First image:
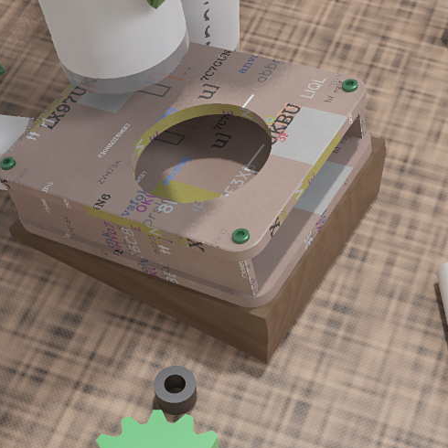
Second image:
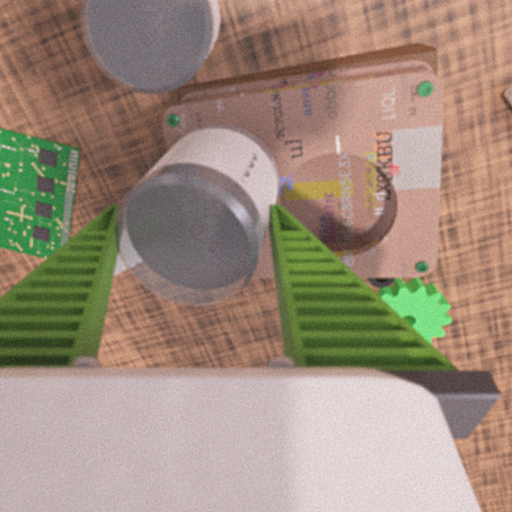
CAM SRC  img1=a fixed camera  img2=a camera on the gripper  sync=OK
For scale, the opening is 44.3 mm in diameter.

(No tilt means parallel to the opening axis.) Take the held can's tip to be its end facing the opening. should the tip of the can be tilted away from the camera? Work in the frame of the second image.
no
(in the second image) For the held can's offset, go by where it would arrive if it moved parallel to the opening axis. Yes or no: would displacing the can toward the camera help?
No
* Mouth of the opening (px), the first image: [200, 150]
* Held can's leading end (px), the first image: [127, 56]
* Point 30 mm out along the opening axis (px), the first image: [178, 71]
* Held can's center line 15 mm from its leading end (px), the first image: [115, 16]
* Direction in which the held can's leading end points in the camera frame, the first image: [0.15, 0.60, 0.78]
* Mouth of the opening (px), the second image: [335, 208]
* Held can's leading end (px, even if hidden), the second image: [222, 178]
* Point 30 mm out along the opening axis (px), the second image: [332, 248]
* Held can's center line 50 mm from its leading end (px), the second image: [184, 244]
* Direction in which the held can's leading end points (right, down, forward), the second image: [0.23, -0.47, 0.85]
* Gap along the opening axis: 11.7 mm
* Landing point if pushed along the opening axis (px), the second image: [230, 166]
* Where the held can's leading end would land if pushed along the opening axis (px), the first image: [136, 85]
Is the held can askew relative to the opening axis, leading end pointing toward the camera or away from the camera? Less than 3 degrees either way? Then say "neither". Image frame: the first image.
neither
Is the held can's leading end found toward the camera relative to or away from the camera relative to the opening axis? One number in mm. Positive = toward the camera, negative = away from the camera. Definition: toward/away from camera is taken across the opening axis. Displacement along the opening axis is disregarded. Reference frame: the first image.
-41.5
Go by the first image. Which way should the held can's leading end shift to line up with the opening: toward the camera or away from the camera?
Toward
